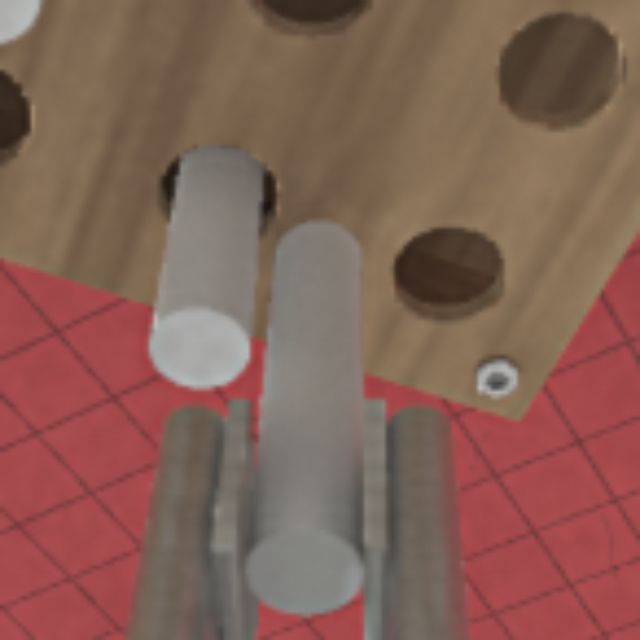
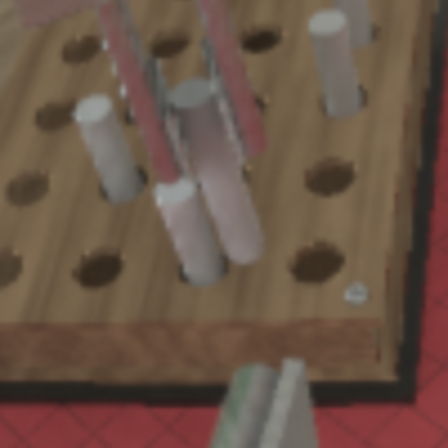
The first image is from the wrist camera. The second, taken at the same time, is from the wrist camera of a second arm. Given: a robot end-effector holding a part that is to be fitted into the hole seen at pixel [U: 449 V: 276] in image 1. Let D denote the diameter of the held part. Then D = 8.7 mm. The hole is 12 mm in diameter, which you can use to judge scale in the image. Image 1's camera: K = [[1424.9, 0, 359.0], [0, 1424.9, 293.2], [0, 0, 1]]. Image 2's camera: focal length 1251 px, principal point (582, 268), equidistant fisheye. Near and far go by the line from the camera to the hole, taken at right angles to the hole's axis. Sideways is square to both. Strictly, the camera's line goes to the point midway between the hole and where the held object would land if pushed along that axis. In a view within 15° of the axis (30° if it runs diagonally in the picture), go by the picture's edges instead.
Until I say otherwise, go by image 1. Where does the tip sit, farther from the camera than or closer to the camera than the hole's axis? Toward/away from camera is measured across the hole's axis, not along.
Closer

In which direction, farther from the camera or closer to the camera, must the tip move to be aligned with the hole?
Farther

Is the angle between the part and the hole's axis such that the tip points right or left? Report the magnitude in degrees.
0.6° right

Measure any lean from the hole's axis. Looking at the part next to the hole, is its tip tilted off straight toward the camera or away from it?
Its tip is tilted off away from the camera.

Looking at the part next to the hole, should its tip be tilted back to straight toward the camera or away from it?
Its tip should be tilted back toward the camera.

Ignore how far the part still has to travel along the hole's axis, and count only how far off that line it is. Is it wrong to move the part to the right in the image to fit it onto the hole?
No

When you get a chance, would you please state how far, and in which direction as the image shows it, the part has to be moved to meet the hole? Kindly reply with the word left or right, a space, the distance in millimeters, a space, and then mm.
right 13 mm
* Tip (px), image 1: (319, 254)
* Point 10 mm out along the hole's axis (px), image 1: (455, 334)
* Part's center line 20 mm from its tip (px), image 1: (313, 373)
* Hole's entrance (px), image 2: (315, 262)
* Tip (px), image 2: (246, 249)
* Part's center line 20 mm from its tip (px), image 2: (222, 184)
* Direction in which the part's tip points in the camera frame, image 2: [0.05, 0.66, 0.75]
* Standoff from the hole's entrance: 4 mm
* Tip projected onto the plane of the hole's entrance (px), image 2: (250, 262)
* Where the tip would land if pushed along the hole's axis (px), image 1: (319, 230)
